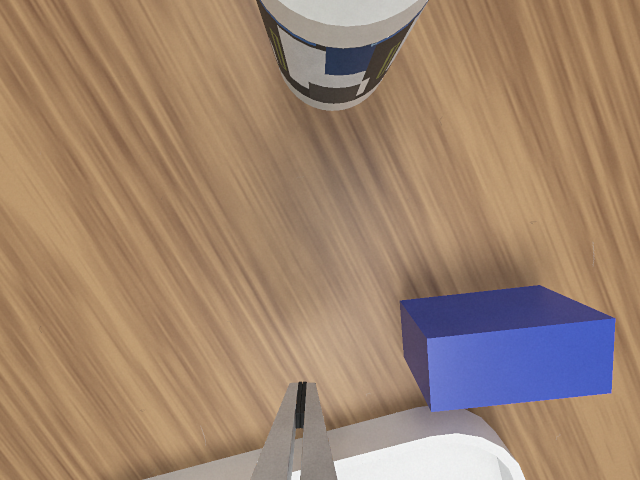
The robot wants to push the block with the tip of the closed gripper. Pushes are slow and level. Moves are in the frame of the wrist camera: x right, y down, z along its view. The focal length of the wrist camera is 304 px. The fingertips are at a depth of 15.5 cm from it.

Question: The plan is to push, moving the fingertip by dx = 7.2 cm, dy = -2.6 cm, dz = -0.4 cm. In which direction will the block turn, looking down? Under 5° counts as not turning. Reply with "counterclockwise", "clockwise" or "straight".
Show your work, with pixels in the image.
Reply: The push goes from (302, 387) to (448, 340).
In the image, it goes mostly right.
The center of mass is at (492, 340). Projected to the push's height, it's at (510, 357).
The push's line passes above the center of mass.
Pushing right, above the center of mass, turns it clockwise.
Answer: clockwise

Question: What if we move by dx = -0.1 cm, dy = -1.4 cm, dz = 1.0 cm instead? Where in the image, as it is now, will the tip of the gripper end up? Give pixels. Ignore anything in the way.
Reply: (301, 352)
